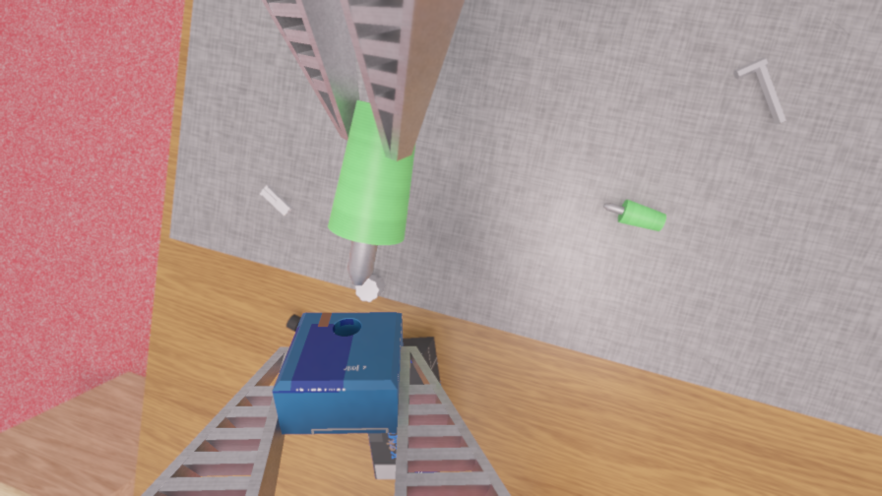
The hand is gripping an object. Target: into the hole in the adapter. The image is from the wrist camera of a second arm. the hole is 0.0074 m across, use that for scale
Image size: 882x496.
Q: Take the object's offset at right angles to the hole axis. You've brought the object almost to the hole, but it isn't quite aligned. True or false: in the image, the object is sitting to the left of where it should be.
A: False

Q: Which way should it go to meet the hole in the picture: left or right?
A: Left

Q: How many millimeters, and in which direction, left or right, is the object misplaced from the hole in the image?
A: 3.7 mm, right

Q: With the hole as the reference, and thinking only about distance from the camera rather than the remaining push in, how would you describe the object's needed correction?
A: Closer to the camera

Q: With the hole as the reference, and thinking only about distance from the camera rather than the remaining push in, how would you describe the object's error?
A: Further from the camera than the target

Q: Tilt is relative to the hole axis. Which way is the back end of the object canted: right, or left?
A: It's canted right.

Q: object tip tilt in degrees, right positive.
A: -13

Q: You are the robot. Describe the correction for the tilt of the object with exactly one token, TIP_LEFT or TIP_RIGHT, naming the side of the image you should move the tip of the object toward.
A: TIP_RIGHT

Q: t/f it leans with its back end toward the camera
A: false

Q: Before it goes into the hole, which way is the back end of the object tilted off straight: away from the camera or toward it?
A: The back end is tilted 8° away from the camera.
